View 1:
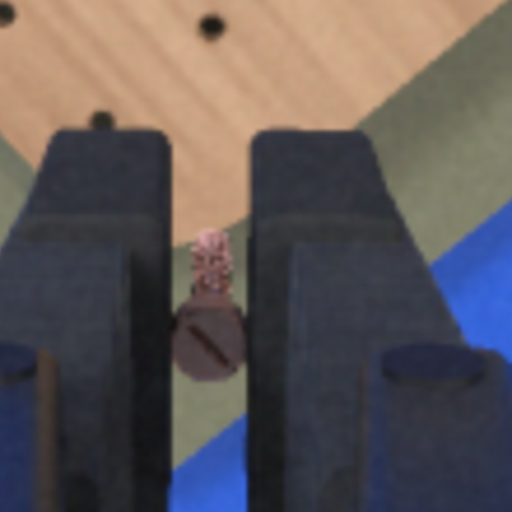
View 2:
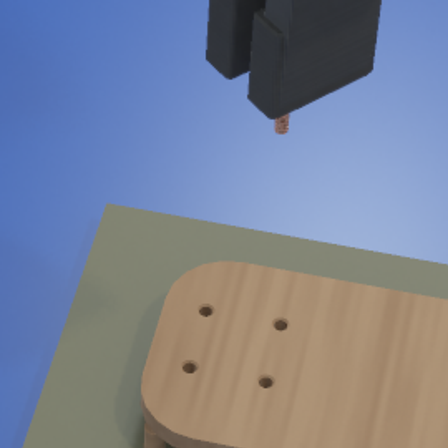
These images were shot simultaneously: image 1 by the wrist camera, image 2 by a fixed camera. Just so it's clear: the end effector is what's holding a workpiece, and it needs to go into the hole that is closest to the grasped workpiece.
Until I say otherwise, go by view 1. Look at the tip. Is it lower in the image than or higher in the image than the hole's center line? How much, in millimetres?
1.8 mm lower
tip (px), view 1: (212, 245)
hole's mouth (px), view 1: (212, 29)
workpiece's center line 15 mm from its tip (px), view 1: (210, 308)
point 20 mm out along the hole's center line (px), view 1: (211, 63)
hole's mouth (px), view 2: (265, 381)
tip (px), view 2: (281, 130)
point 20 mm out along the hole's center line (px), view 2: (270, 324)
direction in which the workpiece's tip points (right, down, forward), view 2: [0.02, 0.72, 0.70]
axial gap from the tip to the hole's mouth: 82.7 mm
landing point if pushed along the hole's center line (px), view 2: (261, 386)
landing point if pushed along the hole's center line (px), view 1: (216, 44)

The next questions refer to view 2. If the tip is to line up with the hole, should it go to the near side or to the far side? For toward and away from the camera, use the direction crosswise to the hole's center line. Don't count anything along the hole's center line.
far side

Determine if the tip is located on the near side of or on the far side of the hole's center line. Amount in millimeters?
1.6 mm to the near side
